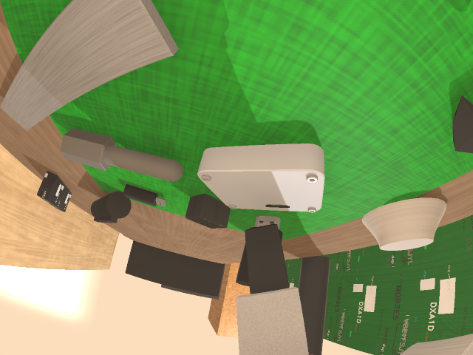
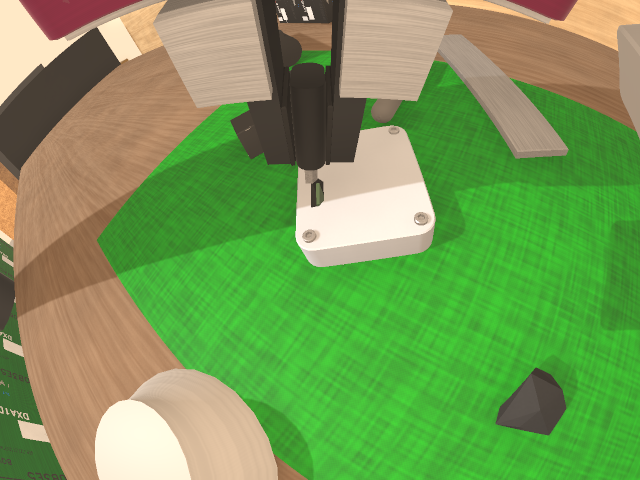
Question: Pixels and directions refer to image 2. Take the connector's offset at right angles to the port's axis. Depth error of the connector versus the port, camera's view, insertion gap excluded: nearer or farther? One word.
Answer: farther
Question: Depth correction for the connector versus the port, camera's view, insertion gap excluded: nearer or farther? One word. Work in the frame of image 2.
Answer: nearer
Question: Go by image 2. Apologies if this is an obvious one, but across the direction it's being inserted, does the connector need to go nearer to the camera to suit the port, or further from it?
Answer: nearer
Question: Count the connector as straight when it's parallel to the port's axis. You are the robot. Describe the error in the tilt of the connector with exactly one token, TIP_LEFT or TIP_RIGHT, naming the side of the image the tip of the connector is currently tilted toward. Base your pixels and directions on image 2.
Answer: TIP_LEFT
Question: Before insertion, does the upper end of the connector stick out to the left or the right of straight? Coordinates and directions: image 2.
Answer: right
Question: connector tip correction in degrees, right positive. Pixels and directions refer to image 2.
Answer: 13
